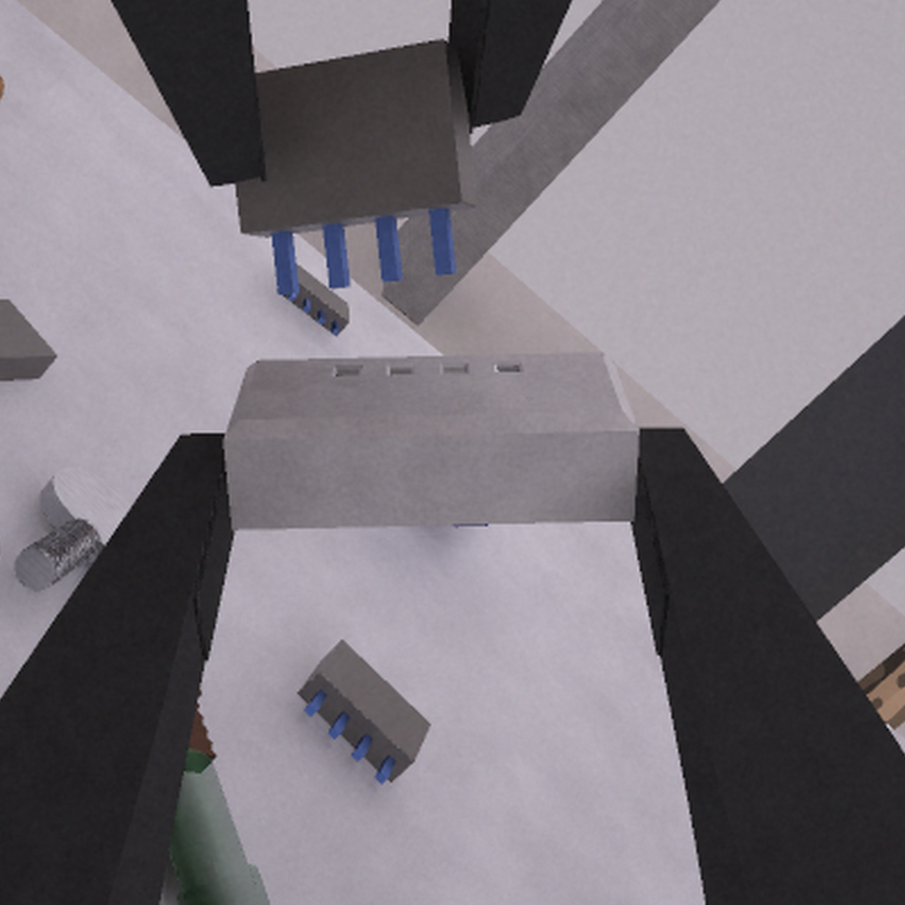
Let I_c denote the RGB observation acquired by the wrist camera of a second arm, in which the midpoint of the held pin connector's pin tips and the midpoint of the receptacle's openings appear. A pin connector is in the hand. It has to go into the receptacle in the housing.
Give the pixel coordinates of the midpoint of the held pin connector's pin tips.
[366, 284]

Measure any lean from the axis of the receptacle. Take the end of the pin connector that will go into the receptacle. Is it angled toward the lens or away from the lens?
Toward the lens

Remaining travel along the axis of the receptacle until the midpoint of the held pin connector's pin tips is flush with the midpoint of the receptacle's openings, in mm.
13.5 mm

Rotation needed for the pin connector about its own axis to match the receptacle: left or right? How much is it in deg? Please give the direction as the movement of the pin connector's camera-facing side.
right, 15°

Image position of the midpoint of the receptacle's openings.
[427, 368]

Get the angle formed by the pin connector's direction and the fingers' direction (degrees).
60°

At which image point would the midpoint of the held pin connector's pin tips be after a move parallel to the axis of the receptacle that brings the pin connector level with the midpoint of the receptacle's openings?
[370, 371]

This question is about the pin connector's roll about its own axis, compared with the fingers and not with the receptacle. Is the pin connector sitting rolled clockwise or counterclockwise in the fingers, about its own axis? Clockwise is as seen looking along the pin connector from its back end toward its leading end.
clockwise

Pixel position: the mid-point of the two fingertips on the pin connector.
[358, 130]

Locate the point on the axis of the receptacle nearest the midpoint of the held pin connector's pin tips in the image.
[425, 281]

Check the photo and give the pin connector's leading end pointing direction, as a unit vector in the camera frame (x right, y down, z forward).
[0.11, 0.99, 0.07]
